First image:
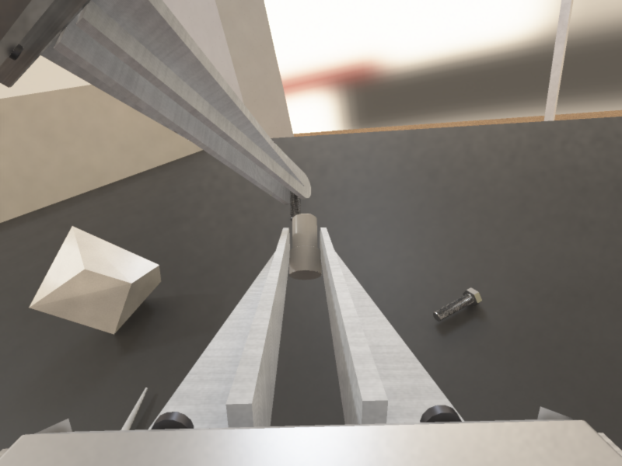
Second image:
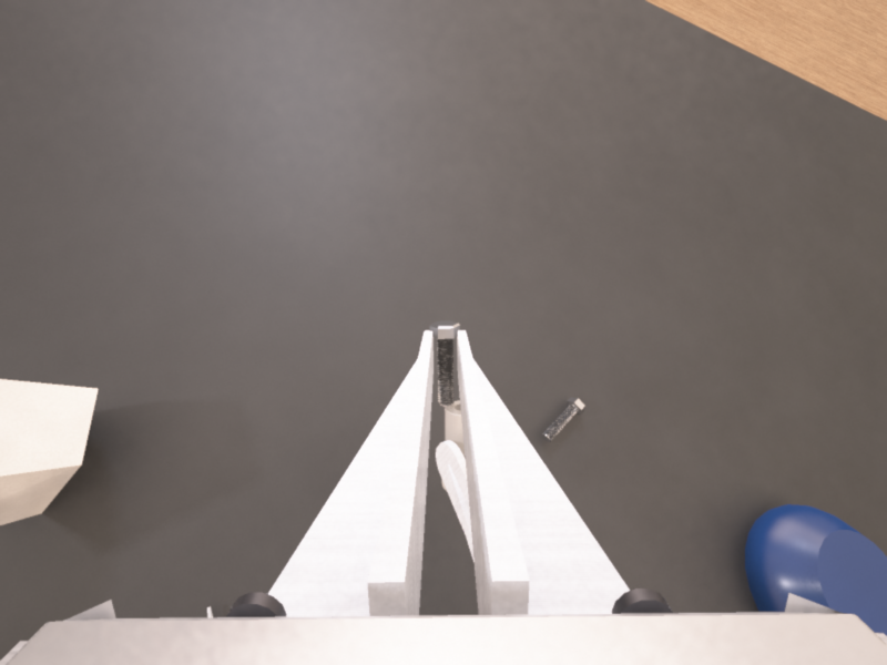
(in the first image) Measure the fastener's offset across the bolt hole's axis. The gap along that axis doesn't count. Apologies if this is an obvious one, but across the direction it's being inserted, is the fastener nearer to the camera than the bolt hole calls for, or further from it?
further
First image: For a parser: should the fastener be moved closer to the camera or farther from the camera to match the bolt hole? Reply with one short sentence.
It should be moved closer to the camera.
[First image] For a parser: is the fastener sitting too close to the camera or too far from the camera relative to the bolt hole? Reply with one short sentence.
It is too far from the camera.
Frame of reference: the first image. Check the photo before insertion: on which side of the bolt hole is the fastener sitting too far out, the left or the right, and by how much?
The left, 5.0 mm
